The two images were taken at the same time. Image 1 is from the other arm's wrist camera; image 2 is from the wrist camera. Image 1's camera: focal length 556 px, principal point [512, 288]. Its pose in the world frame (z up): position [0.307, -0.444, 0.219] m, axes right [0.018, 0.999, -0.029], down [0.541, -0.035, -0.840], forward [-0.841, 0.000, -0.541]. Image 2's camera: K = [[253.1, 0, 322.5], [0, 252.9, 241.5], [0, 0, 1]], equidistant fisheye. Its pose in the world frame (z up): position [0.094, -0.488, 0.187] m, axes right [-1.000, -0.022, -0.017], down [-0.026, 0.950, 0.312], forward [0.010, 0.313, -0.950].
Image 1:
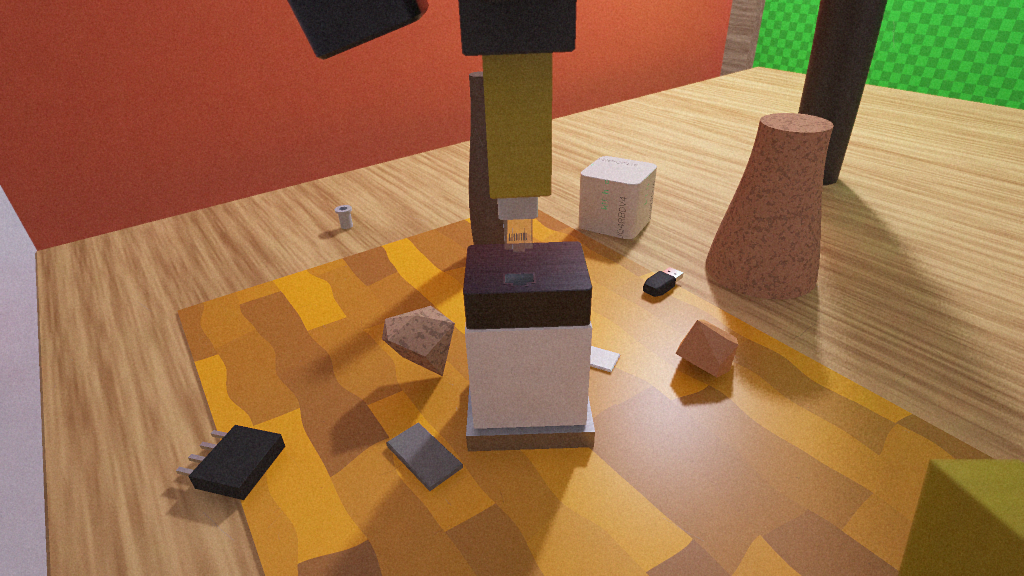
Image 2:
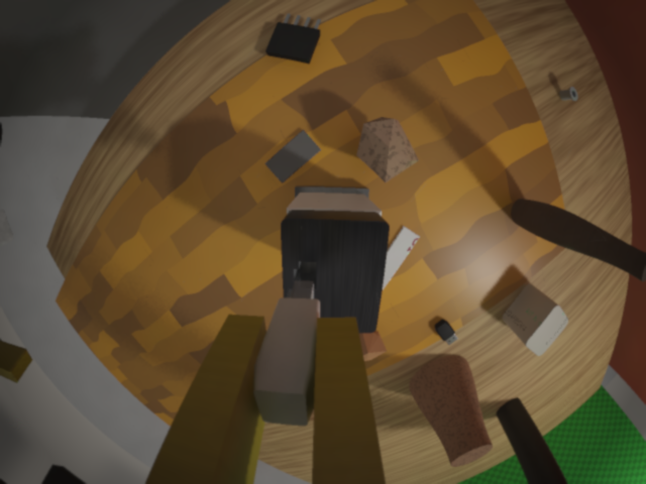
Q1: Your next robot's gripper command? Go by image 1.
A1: It's lined up and straight, so push it straight in.
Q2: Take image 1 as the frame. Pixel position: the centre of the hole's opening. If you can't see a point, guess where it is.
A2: [519, 278]
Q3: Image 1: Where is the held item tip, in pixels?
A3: [518, 245]
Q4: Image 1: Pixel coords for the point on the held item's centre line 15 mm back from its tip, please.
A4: [517, 213]
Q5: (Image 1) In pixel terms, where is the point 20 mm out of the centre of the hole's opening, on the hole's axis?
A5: [518, 237]
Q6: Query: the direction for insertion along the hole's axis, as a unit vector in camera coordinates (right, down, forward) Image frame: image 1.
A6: [0.03, 0.84, 0.54]
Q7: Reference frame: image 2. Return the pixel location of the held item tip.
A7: [304, 294]
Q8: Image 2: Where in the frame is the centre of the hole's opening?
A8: [307, 275]
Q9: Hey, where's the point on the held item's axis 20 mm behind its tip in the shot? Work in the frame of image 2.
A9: [297, 328]
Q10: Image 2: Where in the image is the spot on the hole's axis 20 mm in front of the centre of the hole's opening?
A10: [303, 300]
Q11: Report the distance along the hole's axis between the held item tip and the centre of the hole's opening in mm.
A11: 16 mm
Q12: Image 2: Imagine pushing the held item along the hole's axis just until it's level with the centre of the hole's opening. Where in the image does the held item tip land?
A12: [307, 275]
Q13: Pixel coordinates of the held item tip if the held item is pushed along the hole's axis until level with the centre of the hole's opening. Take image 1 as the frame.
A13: [519, 278]
